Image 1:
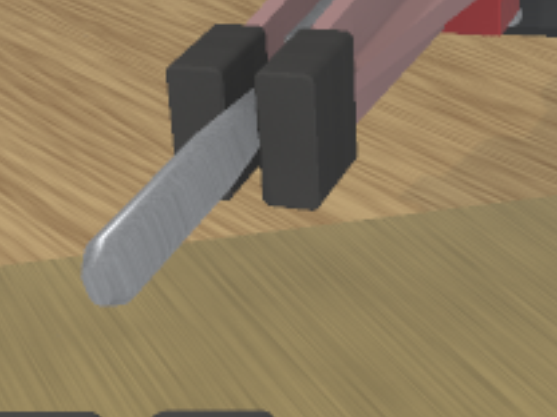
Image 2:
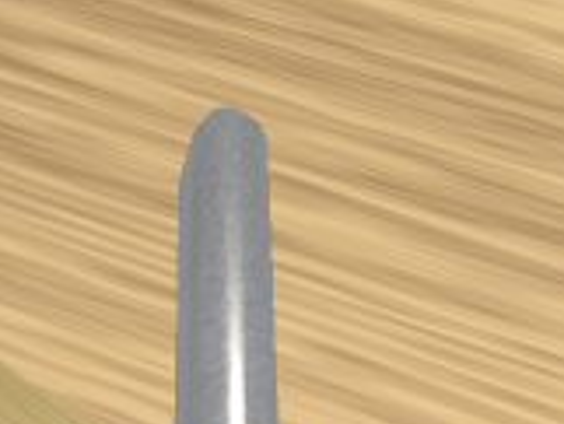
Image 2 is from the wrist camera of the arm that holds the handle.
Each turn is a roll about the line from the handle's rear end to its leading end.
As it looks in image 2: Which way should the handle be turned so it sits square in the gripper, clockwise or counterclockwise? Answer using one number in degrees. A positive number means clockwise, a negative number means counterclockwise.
-15
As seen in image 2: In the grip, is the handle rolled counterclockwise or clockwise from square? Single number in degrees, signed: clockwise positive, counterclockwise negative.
15
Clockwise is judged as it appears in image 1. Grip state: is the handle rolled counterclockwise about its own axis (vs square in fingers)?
yes
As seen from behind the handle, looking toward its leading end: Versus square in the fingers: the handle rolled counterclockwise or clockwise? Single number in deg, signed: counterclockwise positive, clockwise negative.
-15
